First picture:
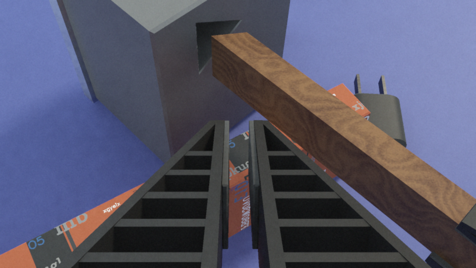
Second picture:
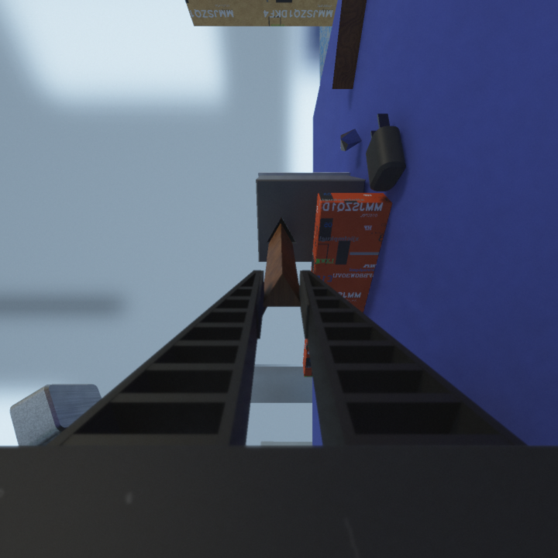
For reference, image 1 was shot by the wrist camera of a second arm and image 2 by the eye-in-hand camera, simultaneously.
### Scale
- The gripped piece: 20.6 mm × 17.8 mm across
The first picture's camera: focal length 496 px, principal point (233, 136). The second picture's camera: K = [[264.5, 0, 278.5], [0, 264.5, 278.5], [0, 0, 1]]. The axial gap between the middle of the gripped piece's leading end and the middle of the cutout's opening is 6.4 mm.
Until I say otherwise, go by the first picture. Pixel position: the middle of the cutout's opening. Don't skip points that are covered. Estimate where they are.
(213, 39)
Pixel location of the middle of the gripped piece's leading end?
(223, 48)
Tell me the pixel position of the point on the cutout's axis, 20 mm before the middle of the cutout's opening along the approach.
(251, 69)
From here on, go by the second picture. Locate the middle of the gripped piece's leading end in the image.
(280, 236)
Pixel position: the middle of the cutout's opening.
(281, 234)
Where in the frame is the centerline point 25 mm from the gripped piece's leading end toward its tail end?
(280, 245)
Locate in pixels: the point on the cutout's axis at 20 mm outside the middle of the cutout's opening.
(281, 240)
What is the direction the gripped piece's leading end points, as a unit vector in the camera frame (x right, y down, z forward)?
[0.00, -0.41, 0.91]
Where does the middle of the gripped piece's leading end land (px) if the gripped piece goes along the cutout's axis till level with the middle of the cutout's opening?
(280, 235)
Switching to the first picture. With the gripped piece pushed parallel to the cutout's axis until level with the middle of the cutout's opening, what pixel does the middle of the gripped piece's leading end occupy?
(211, 39)
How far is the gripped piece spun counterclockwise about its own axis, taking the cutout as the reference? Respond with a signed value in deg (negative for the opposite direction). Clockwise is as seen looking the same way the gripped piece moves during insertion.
0
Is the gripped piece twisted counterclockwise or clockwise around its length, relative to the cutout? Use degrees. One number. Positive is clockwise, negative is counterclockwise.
0
